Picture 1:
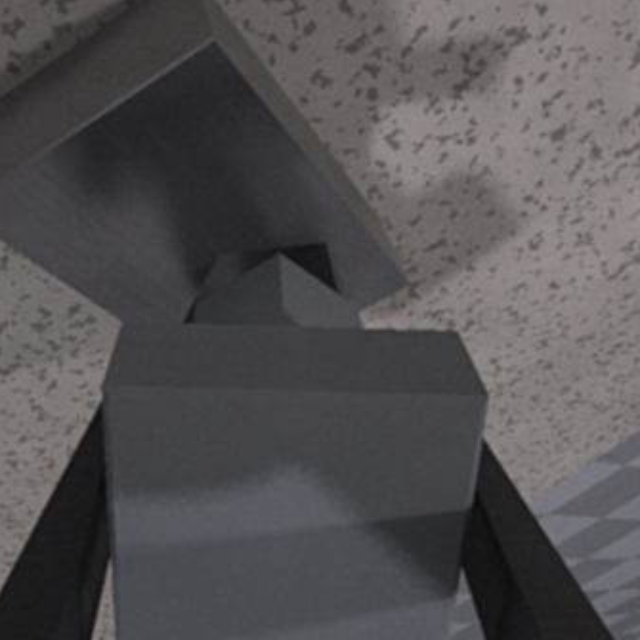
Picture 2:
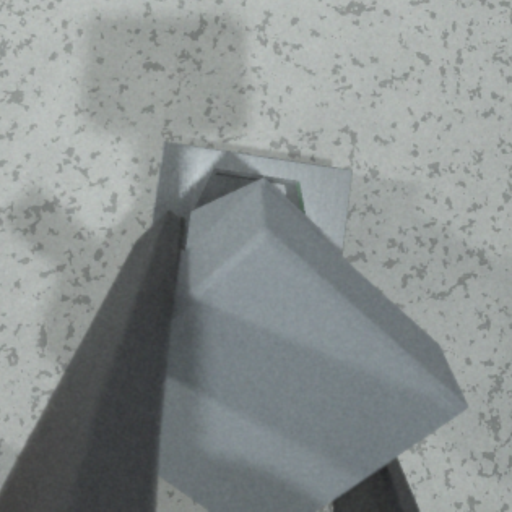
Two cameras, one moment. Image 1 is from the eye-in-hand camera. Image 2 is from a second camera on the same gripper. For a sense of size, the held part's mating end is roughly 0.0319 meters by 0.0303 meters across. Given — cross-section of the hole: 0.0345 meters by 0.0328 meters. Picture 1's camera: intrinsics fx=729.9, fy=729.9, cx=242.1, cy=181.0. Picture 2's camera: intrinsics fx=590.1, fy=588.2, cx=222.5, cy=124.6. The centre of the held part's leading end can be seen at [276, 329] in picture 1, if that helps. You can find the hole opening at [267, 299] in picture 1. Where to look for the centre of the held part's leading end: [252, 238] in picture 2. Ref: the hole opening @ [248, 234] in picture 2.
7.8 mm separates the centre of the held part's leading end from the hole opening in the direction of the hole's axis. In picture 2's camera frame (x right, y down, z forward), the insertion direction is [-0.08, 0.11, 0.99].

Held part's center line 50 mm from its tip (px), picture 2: [262, 395]
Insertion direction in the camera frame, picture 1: [-0.22, -0.67, 0.71]
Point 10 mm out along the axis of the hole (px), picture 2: [254, 237]
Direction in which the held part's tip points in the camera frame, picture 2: [0.02, -0.34, 0.94]
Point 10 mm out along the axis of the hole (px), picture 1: [280, 338]
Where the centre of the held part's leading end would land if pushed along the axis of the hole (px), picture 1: [266, 298]
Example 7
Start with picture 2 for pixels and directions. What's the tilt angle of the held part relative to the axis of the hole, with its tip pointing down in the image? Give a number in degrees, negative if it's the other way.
-26
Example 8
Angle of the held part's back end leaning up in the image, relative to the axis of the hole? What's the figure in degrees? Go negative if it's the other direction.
-26
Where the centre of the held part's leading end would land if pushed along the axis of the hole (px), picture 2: [248, 236]
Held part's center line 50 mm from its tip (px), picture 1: [286, 526]
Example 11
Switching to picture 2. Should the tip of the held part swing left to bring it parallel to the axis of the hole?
Yes
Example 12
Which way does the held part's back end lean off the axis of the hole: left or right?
Left
